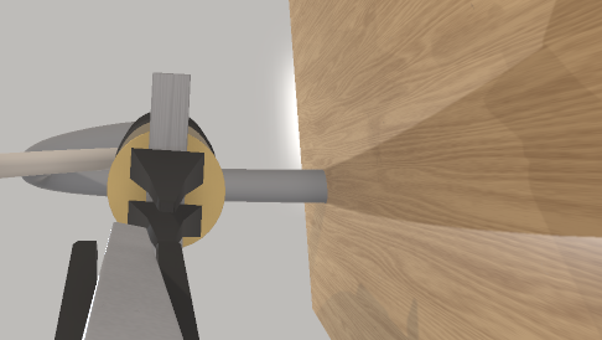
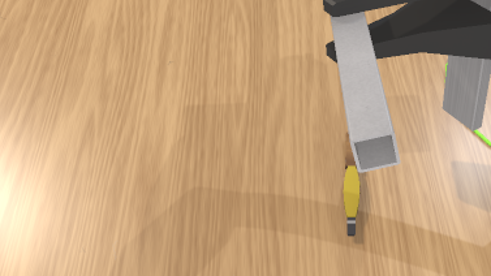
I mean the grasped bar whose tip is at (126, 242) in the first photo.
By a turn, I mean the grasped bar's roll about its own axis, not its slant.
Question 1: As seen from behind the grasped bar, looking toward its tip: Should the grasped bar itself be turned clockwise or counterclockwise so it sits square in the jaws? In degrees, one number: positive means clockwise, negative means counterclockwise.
-10.6
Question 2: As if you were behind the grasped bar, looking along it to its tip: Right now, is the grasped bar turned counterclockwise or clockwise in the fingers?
Clockwise
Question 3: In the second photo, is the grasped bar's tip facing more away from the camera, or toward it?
Toward
